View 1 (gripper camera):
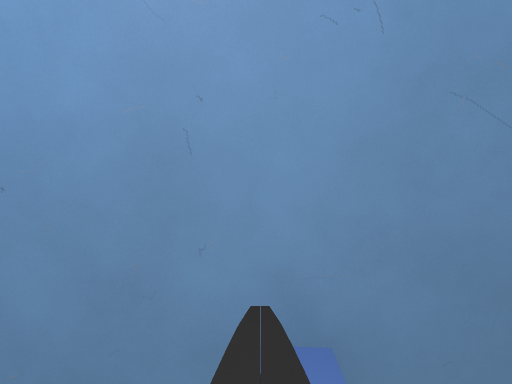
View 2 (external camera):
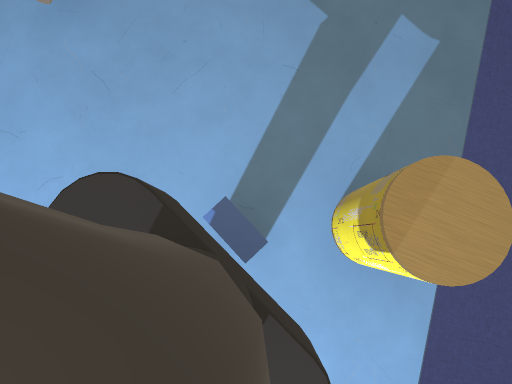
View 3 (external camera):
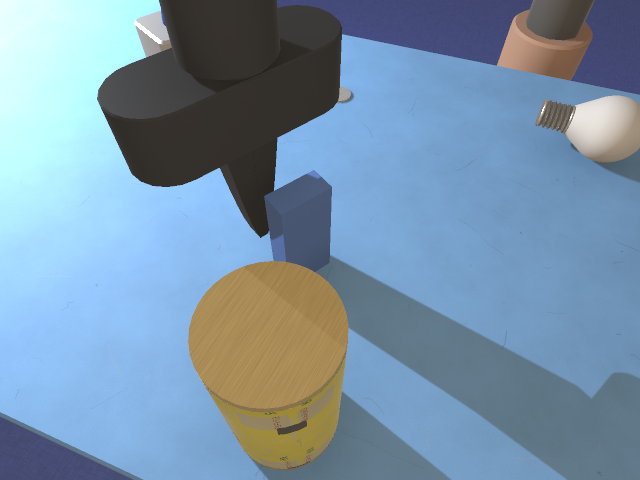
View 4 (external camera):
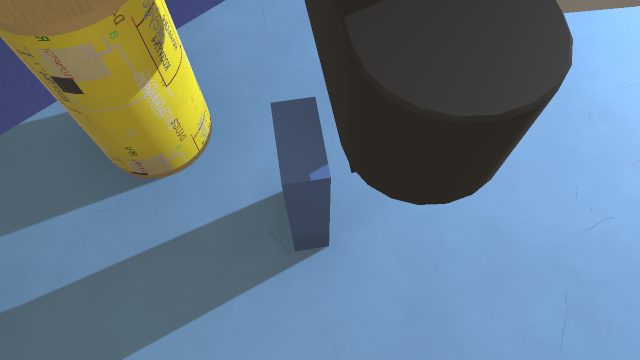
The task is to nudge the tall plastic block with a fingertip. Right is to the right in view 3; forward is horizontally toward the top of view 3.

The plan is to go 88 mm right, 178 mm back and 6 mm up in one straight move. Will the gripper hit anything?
Yes.
